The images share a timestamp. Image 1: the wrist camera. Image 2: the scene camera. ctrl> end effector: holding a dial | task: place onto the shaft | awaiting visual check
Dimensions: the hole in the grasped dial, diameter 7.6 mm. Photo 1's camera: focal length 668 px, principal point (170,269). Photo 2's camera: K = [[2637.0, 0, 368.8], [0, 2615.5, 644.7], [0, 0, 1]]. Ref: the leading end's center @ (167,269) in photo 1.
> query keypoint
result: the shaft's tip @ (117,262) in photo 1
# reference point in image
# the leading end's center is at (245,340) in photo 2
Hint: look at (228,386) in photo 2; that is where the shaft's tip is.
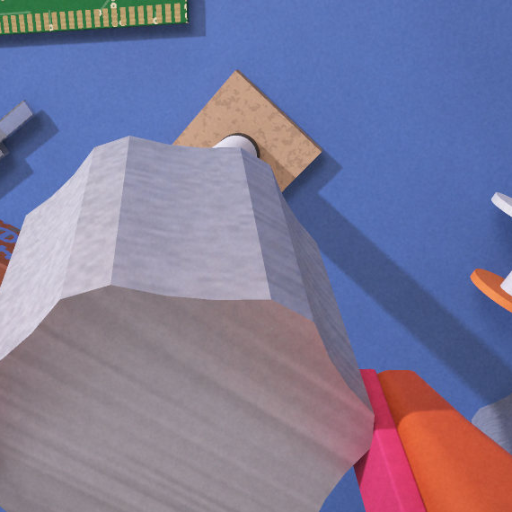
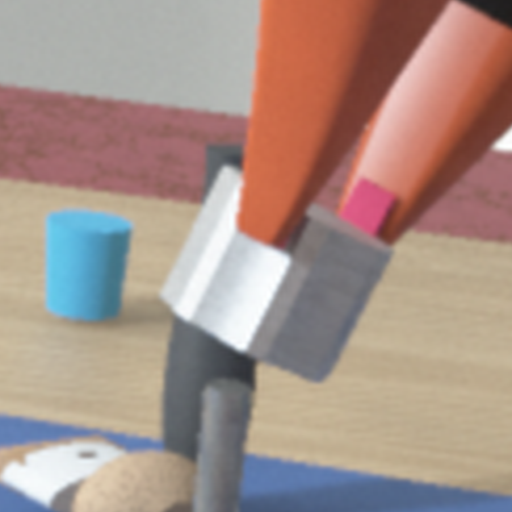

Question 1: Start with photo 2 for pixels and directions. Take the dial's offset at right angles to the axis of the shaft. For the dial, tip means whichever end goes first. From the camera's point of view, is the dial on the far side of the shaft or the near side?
The far side

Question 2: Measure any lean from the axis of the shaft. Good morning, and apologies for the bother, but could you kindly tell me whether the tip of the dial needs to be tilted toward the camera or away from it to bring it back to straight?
Away

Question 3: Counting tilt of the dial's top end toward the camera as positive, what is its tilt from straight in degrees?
-8°

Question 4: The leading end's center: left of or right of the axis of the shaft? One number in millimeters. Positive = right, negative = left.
+1.8

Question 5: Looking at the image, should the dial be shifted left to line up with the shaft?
Yes

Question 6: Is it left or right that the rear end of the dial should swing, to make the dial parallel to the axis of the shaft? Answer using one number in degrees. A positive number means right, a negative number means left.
-21

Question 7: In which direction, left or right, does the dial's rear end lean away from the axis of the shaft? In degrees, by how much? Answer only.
21° right

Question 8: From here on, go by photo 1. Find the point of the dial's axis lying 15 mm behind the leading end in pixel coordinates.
(167,371)

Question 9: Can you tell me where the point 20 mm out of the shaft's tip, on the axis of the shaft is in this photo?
(36,333)

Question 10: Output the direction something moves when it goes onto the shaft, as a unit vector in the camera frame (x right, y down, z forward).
[0.28, -0.32, 0.91]

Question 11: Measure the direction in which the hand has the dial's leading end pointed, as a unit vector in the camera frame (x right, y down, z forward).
[0.00, -0.57, 0.82]

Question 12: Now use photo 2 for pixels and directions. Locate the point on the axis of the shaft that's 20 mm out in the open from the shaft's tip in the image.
(241,262)

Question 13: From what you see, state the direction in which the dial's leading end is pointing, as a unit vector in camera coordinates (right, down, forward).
[-0.46, 0.86, 0.21]

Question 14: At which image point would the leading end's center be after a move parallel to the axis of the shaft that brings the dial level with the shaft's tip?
(241,374)

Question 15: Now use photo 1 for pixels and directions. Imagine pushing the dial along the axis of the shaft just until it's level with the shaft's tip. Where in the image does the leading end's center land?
(182,253)

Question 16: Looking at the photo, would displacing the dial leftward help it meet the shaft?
Yes
